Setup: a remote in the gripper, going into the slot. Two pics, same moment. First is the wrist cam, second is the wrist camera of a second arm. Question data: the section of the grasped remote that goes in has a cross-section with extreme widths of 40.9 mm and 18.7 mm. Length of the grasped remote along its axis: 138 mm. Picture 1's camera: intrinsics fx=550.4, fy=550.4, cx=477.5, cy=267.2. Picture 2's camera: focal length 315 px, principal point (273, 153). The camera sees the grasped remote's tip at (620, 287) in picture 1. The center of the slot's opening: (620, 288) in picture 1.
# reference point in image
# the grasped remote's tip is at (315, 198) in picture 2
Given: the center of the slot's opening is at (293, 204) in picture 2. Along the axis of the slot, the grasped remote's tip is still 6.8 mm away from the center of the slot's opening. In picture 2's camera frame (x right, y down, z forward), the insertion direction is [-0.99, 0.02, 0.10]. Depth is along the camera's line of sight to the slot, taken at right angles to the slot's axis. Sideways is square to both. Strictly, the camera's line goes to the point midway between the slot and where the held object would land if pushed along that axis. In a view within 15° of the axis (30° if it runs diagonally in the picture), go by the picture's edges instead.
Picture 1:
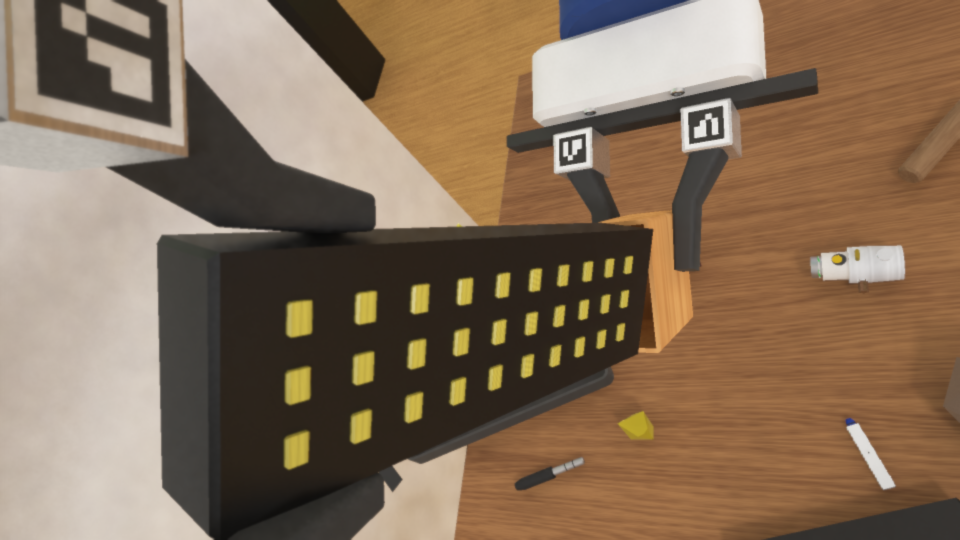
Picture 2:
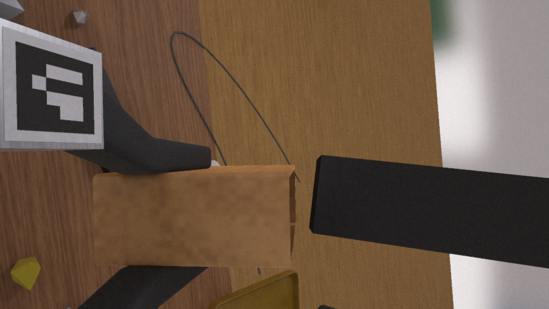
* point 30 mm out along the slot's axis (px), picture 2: (394, 204)

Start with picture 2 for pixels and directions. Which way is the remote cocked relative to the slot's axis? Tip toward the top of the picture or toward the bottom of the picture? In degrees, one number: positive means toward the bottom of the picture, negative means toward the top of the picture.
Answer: -7.7
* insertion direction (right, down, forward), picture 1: [0.54, -0.16, 0.83]
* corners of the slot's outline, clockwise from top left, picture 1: (586, 229), (643, 224), (656, 348), (599, 347)

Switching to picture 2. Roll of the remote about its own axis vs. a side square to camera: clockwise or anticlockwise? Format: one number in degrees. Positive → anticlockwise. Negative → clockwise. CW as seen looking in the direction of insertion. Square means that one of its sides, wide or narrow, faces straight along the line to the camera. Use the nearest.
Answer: -3.3

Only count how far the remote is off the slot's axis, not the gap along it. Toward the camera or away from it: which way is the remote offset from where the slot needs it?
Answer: Toward

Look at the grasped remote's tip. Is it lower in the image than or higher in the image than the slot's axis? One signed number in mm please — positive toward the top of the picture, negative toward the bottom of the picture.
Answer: 2

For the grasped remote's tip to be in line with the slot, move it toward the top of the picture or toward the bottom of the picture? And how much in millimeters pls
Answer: down, 2 mm
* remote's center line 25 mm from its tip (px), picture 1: (582, 295)
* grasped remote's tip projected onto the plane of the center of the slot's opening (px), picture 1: (626, 283)

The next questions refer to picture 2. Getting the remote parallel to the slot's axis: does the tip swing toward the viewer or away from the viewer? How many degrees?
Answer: toward, 3.9 degrees

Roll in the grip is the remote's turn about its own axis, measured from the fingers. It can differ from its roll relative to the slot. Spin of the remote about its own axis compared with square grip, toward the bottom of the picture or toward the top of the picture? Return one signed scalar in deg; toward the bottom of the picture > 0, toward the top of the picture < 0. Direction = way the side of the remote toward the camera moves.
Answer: -9.9

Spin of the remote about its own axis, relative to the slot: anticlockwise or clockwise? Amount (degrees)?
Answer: clockwise, 11.5 degrees

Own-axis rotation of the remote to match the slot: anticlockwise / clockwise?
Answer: anticlockwise
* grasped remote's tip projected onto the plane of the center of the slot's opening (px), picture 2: (292, 198)
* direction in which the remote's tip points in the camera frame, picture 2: [-0.98, -0.10, 0.19]
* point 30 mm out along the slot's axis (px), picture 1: (588, 306)
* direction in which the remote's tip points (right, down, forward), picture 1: [0.65, -0.08, 0.76]
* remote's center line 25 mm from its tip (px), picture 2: (403, 209)
